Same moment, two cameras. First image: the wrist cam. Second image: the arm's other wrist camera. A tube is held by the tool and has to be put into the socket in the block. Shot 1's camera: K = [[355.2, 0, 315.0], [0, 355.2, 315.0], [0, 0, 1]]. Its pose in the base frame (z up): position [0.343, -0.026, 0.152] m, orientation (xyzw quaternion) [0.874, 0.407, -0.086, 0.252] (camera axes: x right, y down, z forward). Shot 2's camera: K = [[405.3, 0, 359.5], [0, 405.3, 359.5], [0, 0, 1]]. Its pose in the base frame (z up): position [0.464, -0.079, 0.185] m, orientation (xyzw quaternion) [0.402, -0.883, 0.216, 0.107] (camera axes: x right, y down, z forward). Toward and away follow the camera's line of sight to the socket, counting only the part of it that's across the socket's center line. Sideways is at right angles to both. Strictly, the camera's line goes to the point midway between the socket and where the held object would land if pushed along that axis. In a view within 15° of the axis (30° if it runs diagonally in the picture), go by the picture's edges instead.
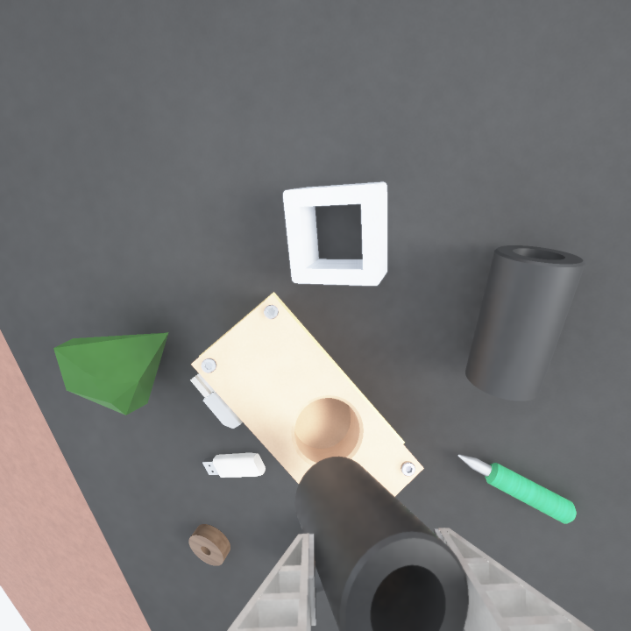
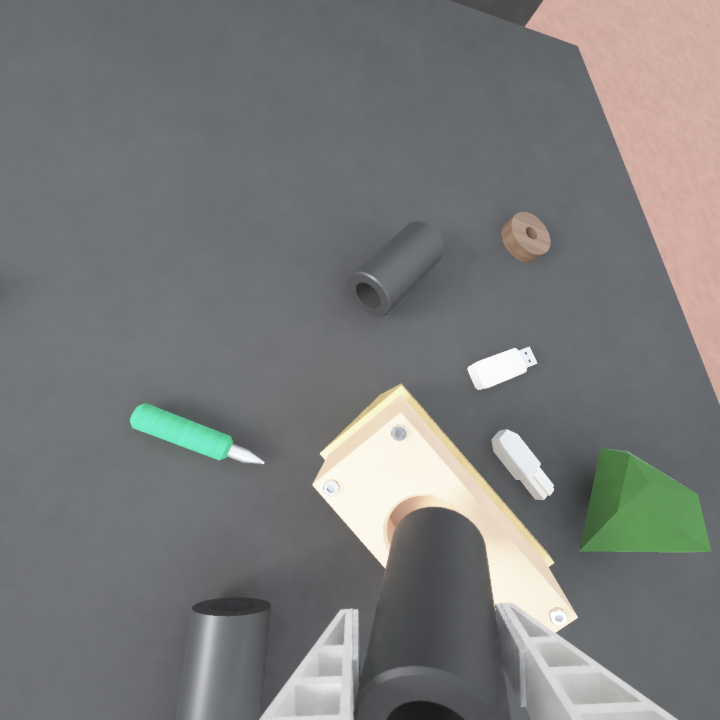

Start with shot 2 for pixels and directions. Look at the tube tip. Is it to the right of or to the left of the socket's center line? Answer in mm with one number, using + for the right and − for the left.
+3.9
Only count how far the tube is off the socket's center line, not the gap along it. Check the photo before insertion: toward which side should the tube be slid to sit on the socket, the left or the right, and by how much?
The left, 3.9 mm
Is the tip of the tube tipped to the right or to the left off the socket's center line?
right
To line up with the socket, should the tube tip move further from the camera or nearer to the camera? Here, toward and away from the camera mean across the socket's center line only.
further
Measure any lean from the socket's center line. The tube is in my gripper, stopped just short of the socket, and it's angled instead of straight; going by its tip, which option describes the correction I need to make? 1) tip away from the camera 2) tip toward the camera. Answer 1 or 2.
1
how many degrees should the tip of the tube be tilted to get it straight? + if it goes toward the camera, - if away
-3°
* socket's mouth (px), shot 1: (327,431)
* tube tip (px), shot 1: (335,498)
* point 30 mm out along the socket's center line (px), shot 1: (339,457)
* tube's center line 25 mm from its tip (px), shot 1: (359,534)
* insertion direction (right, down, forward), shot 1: [-0.11, 0.02, 0.99]
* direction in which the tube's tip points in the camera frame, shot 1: [-0.22, 0.09, 0.97]
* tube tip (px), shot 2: (438,549)
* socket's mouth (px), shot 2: (424,533)
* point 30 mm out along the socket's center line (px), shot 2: (429,583)
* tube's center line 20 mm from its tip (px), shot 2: (436,597)
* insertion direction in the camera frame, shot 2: [0.10, -0.11, 0.99]
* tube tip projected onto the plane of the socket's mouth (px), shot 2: (430,501)
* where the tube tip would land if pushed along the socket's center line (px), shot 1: (323,462)
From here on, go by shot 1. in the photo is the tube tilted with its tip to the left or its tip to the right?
left
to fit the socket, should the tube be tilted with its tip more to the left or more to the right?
right
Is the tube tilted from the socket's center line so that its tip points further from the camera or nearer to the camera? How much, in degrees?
1° further
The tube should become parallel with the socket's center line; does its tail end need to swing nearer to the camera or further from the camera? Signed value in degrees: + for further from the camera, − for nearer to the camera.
+1
